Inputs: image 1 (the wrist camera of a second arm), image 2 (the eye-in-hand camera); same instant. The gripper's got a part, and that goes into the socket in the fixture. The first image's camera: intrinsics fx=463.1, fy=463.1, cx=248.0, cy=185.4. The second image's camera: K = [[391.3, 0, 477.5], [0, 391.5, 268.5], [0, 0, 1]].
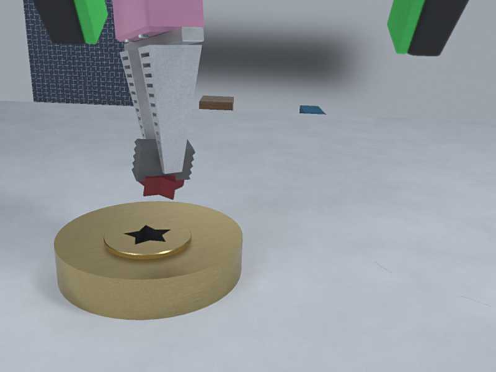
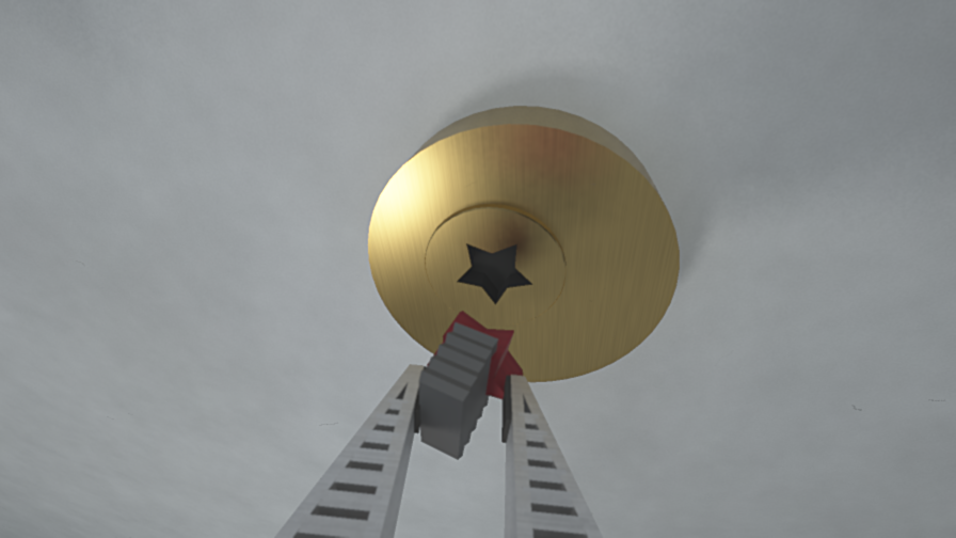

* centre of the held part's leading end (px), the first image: (159, 187)
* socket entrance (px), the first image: (148, 234)
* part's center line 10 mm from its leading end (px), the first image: (161, 173)
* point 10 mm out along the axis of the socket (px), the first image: (147, 219)
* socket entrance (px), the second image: (493, 272)
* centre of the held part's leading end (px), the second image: (484, 345)
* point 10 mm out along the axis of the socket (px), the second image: (489, 289)
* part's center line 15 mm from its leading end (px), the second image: (464, 381)
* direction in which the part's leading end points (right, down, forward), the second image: [0.41, -0.55, 0.72]
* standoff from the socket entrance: 28.3 mm
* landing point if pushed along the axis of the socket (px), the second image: (496, 290)
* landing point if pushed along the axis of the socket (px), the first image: (160, 231)

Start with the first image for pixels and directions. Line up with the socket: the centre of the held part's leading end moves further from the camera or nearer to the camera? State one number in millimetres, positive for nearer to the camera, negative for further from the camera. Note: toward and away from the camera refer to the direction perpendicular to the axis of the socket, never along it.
3.9

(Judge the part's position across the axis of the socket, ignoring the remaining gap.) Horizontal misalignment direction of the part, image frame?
right

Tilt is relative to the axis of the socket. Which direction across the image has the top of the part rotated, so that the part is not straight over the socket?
Right

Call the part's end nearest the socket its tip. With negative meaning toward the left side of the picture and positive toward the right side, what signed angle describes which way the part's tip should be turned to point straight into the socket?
+7°

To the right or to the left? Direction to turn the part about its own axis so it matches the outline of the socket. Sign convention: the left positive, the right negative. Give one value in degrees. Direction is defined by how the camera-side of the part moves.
-10

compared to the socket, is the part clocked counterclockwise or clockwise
clockwise

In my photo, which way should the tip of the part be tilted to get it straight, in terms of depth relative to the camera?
Toward the camera

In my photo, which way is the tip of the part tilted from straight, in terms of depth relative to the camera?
Away from the camera

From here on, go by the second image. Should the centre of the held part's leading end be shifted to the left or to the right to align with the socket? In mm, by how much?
left, 2.5 mm

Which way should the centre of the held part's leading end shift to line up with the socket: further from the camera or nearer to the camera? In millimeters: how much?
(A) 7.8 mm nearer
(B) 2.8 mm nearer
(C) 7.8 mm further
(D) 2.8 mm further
A

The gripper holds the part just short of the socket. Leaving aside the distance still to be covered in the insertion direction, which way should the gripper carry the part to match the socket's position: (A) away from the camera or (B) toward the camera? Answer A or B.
B
